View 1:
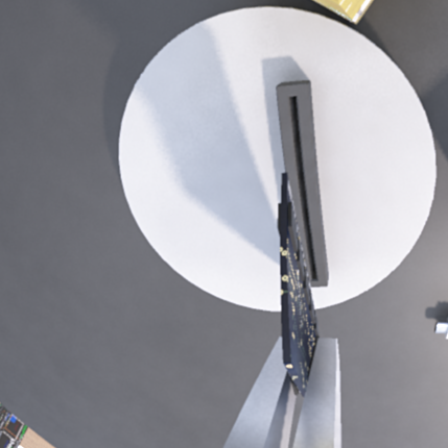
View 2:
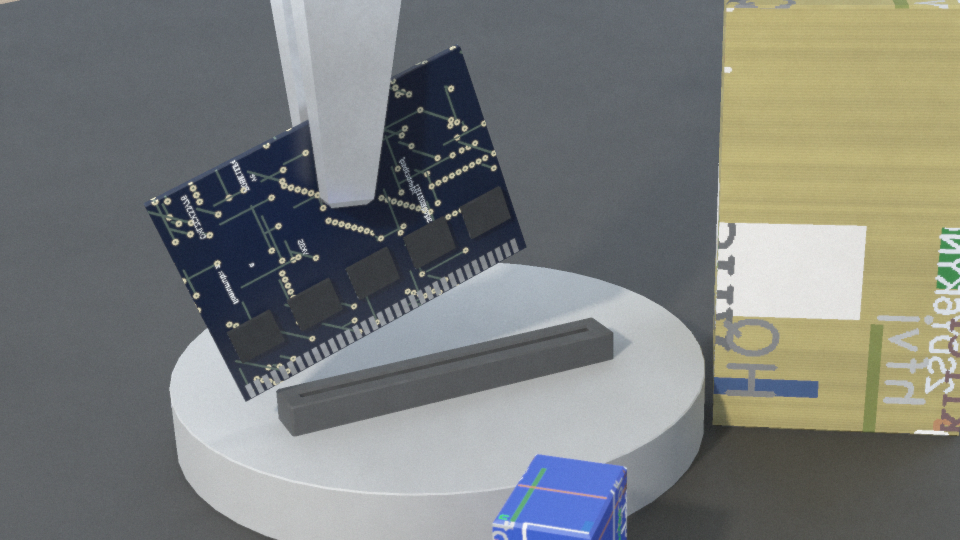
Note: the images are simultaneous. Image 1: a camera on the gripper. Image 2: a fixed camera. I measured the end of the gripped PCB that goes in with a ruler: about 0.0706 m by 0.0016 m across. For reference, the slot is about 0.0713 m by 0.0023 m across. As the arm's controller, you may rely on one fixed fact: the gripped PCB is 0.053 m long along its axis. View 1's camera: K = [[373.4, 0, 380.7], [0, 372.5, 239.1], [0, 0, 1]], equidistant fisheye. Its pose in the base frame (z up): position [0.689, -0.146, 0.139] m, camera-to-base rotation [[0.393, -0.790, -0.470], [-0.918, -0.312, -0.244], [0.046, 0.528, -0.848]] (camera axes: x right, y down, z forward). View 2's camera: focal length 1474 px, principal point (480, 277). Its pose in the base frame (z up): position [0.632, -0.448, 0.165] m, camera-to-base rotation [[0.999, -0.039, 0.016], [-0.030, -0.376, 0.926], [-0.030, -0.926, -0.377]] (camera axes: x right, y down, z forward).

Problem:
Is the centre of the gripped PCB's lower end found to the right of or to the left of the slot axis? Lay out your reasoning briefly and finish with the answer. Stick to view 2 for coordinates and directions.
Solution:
Leading end at (388, 321), slot at (450, 359)
Gap along the axis ≈ 12.0 mm
Pushed straight in, it lands at (391, 371)
Its miss has a component of 59.8 px left
Scale that way ≈ 4.48 px/mm
Offset = 59.8 / 4.48 = 13.3 mm
=> Left
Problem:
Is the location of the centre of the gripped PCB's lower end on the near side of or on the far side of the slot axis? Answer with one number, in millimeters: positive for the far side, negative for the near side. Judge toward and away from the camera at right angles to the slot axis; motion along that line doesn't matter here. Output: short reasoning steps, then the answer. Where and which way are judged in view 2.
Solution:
View 2: leading end at (388, 321), slot at (450, 359)
View 1: leading end at (300, 251), slot at (303, 198)
Let g be the gap along the axis, d the offset away from view 2's camera, and s the offset to the right in view 2
s ≈ -13.4 mm
In view 2 it looks 8.8 mm out along the axis: 0.9 g + 0.43 d + 0.01 s = 8.8
In view 1 it looks 4.5 mm across the axis (right is positive): -1.0 d = 4.5
Solving: g = 12.1 mm, d = -4.5 mm
=> -4.5
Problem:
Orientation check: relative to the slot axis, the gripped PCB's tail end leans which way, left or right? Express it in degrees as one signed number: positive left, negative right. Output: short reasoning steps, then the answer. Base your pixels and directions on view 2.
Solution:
Leading end at (388, 321)
50 mm back along its center line: (310, 133)
If it were straight, that would be at (375, 99)
The difference has a component of 64.9 px left
At about 4.95 px/mm, that's 64.9 / 4.95 = 13.1 mm
Its tail end leans asin(13.1 / 50) = 15° that way, so its leading end points right
=> 15
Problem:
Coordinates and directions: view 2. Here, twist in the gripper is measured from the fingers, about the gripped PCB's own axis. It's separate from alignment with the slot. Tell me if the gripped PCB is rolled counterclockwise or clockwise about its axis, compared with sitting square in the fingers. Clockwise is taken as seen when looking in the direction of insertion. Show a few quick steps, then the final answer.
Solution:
Across its leading end, its midline runs from (250, 397) to (520, 249)
Square in the fingers, that would run from (252, 400) to (517, 247)
So it's rolled about 2° clockwise
=> Clockwise
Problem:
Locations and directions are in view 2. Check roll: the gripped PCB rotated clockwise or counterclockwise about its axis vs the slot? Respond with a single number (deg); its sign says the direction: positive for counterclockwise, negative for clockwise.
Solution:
-1
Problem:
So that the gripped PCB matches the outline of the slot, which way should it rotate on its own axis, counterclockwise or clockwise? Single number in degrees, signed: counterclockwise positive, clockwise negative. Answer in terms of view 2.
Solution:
1
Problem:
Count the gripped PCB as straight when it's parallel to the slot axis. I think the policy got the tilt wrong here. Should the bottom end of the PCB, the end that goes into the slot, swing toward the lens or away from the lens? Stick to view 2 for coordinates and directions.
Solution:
toward
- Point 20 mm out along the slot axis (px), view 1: (294, 227)
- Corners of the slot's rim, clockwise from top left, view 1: (289, 99), (296, 98), (316, 278), (311, 278)
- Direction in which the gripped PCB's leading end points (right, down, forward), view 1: [-0.17, -0.77, 0.61]
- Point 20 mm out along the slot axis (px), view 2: (447, 277)
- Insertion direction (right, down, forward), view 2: [0.03, 0.93, 0.38]
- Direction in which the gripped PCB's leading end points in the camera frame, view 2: [0.28, 0.77, 0.58]
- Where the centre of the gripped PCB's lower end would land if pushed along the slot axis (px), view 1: (305, 233)
